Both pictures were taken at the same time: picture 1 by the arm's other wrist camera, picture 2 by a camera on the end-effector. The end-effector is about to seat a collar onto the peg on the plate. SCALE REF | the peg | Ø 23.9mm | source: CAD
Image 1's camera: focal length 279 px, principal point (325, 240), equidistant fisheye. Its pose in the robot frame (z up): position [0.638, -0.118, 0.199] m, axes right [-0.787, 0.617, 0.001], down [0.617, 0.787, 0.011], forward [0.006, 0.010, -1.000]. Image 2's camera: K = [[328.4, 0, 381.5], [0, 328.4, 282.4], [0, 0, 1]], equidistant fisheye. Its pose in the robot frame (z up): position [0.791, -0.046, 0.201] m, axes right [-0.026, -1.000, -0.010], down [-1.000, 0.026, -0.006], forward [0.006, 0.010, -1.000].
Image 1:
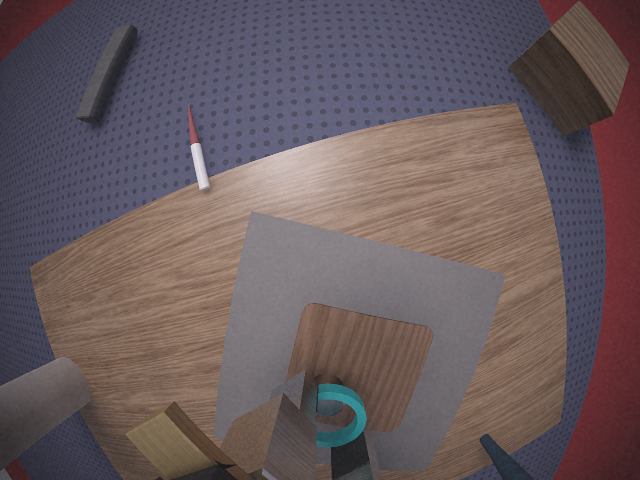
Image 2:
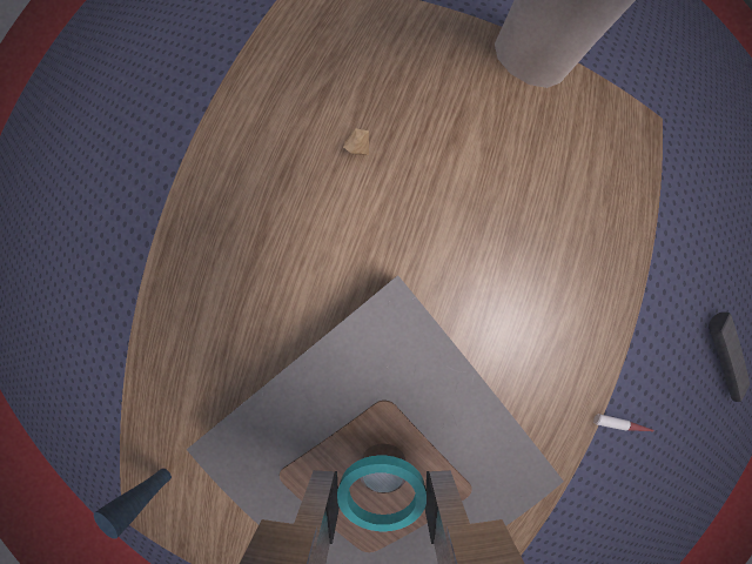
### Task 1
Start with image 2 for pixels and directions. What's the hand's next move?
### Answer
It's lined up and straight, so slide it straight on.
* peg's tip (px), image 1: (325, 402)
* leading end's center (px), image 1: (327, 412)
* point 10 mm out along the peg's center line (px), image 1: (325, 412)
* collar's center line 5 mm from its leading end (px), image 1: (327, 418)
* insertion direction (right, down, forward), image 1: [0.00, -0.01, 1.00]
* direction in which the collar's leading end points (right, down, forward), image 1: [-0.01, -0.05, 1.00]
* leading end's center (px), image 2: (382, 490)
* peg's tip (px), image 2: (383, 477)
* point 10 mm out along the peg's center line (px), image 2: (383, 488)
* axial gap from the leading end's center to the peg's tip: 10.4 mm
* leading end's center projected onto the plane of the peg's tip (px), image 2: (382, 478)
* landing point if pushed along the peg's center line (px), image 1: (327, 402)
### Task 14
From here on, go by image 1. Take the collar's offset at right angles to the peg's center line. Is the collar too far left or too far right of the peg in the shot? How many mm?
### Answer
Right, 0.9 mm
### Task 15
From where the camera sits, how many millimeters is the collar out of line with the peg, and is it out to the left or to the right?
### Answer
0.9 mm, to the right
